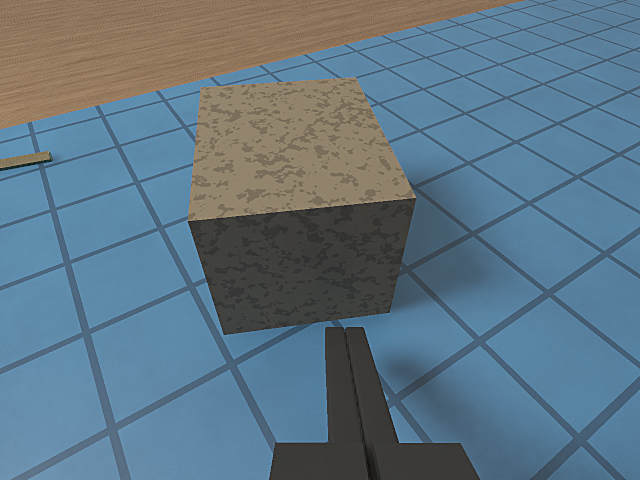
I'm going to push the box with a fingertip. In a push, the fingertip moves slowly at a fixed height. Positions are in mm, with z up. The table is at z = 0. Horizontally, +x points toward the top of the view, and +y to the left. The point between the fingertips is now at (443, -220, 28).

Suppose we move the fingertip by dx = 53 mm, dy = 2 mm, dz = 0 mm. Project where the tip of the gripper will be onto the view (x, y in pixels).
(336, 238)

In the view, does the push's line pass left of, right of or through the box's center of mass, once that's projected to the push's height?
Right of it

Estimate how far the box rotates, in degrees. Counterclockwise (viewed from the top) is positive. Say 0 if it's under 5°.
9
